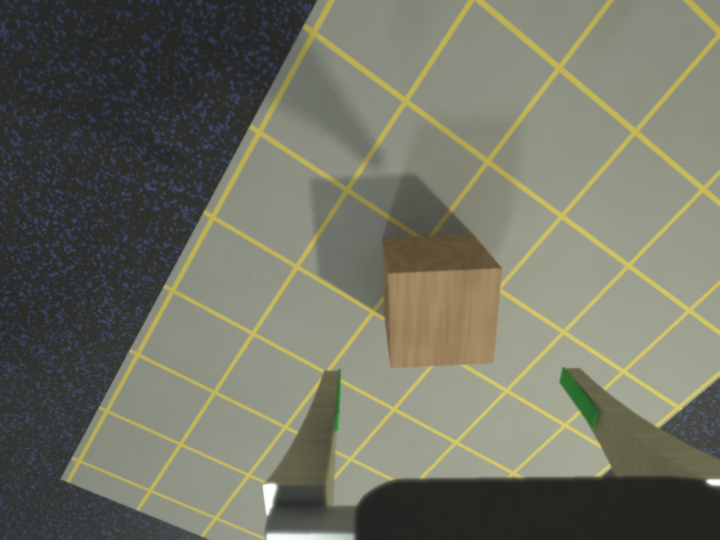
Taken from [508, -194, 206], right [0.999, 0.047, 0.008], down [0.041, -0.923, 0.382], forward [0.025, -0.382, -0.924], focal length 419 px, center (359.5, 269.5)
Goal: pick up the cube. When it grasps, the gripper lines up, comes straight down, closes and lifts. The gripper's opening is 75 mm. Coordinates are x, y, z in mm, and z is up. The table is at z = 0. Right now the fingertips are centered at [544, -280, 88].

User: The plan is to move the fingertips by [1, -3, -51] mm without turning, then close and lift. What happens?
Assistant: It's held firmly, and lifts cleanly.
